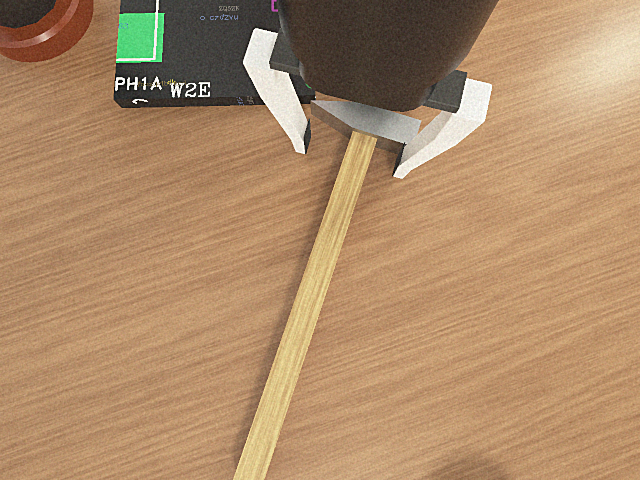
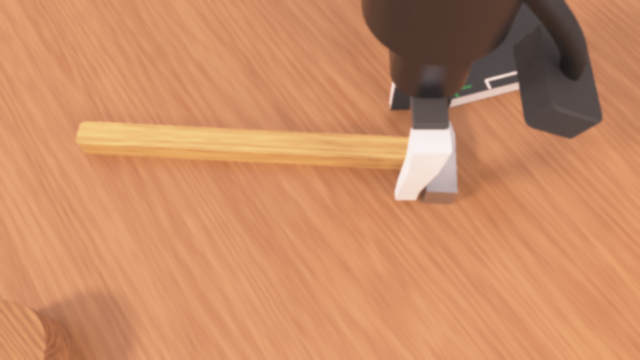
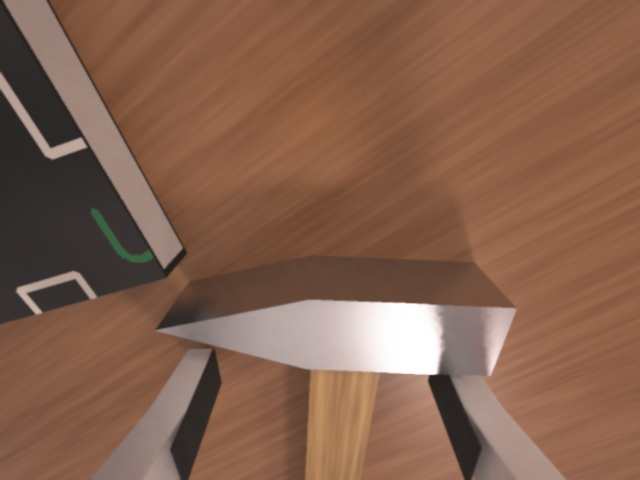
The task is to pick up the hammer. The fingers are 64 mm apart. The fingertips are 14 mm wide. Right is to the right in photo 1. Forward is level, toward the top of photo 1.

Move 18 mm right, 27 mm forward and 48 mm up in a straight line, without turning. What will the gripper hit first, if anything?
The hammer
